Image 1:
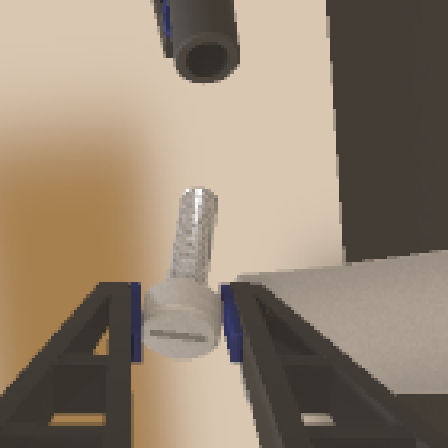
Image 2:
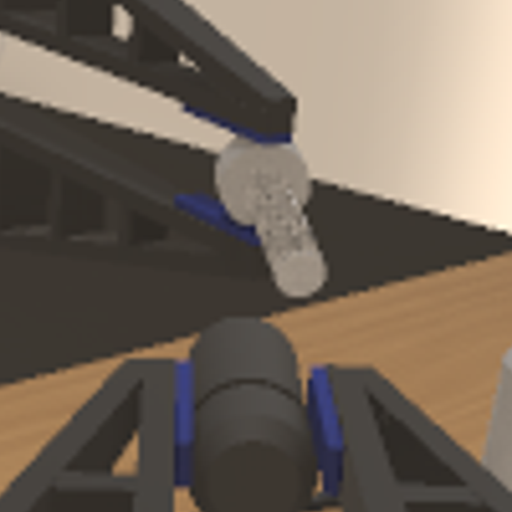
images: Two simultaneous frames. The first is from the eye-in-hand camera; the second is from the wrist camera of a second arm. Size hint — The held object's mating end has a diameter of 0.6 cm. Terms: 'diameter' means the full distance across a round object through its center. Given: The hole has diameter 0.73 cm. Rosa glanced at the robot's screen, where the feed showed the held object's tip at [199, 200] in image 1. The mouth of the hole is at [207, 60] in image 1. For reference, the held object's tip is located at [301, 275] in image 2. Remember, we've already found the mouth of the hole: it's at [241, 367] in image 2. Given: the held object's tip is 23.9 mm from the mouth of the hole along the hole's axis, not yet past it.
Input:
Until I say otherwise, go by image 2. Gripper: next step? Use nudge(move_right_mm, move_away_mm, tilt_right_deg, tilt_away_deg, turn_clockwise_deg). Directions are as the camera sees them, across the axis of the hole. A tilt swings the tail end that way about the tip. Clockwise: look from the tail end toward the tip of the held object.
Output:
nudge(-7.7, 0.8, 5, 13, 0)
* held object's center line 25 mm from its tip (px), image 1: [181, 316]
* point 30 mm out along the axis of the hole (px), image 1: [224, 198]
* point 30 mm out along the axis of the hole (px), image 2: [233, 277]
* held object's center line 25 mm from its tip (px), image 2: [263, 180]
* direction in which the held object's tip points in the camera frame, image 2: [0.14, 0.55, -0.83]
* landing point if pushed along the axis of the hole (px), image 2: [318, 347]
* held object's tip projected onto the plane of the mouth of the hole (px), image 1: [188, 93]
